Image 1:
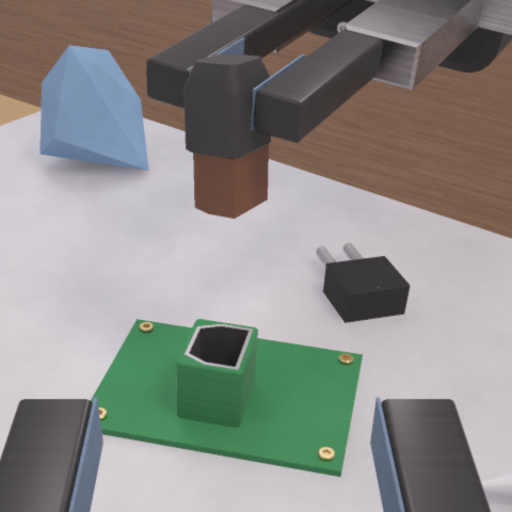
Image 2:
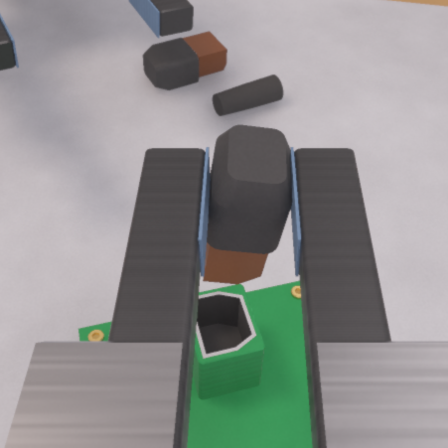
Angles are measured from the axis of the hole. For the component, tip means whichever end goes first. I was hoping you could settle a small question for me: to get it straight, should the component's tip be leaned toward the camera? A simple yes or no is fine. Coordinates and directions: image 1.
No

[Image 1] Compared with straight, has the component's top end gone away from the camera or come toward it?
Away

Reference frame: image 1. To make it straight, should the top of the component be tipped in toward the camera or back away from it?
It should be tipped 9 degrees in toward the camera.

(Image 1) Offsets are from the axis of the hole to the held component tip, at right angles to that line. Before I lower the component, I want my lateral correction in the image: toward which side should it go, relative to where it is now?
The left.

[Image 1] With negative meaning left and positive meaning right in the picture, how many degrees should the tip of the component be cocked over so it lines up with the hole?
-2°

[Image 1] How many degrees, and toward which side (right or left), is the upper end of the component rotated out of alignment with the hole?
2° to the left

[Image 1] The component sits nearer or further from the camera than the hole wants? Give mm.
Further, 7.9 mm.

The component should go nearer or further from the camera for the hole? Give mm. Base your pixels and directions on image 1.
Nearer, 7.9 mm.
